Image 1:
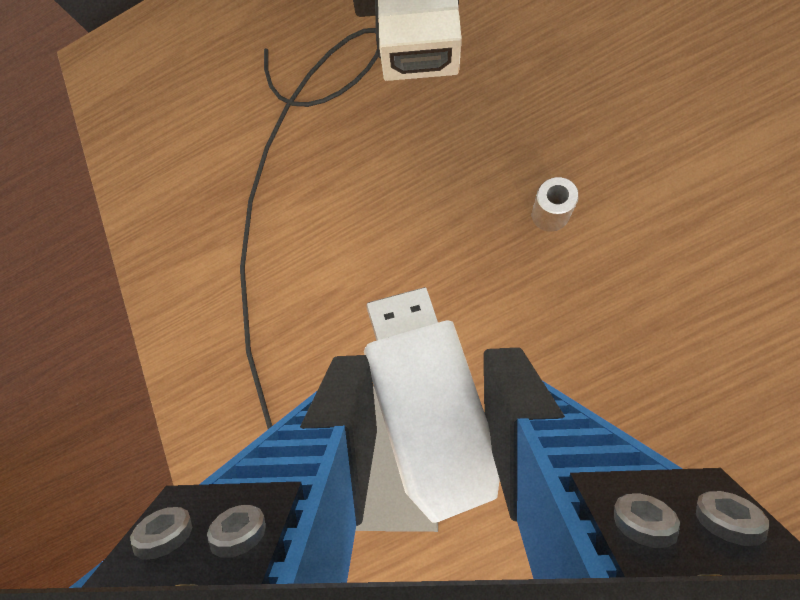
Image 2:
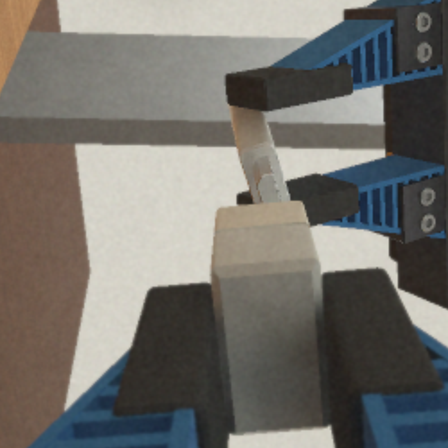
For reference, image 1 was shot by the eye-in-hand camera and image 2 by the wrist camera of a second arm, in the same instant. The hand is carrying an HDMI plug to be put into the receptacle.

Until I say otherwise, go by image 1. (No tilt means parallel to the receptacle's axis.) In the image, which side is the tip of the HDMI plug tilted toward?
Left
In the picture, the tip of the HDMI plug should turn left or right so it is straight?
right
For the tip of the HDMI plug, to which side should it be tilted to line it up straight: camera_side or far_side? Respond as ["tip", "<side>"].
["tip", "far_side"]
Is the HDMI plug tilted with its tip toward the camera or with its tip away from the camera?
It's tilted 4° with its tip toward the camera.
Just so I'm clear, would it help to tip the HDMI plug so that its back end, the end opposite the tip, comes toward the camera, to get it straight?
Yes
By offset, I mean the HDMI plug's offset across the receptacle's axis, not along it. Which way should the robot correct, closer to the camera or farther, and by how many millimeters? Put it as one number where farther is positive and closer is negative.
+2.6 mm
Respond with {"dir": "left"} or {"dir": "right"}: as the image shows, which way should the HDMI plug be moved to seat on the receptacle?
{"dir": "right"}
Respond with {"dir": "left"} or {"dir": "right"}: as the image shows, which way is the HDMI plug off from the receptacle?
{"dir": "left"}
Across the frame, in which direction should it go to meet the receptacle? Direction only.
right
